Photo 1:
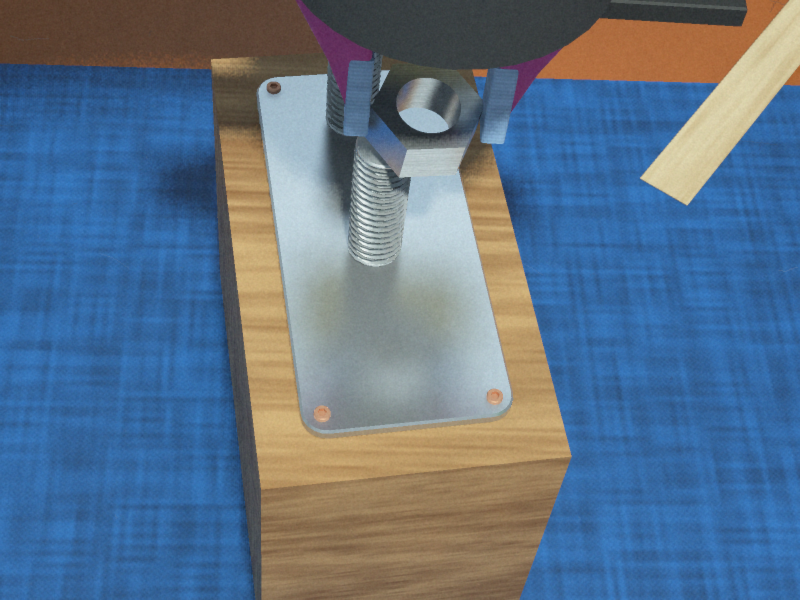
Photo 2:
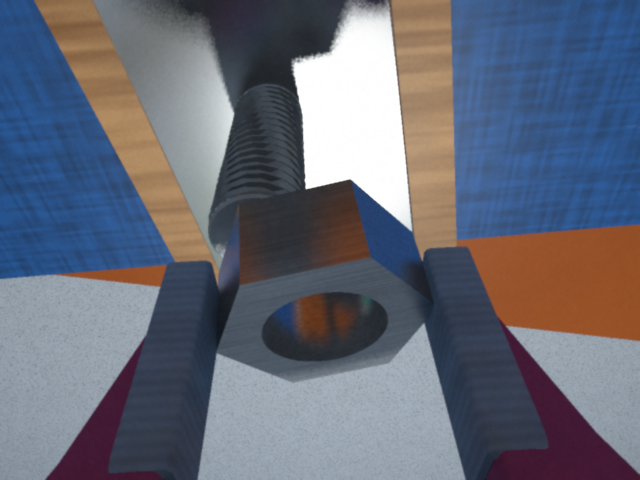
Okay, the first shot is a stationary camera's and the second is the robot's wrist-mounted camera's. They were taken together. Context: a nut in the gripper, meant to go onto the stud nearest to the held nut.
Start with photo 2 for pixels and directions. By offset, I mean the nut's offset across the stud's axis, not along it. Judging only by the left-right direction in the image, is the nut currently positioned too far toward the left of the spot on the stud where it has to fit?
No
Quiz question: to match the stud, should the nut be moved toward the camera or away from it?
Away from it
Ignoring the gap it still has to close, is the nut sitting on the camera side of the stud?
Yes
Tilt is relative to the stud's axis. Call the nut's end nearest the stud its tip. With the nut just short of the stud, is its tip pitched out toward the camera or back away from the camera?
Out toward the camera
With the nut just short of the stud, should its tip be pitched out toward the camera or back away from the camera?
Back away from the camera
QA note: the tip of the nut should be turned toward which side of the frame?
Right
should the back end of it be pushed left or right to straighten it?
left
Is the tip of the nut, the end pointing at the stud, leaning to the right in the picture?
No
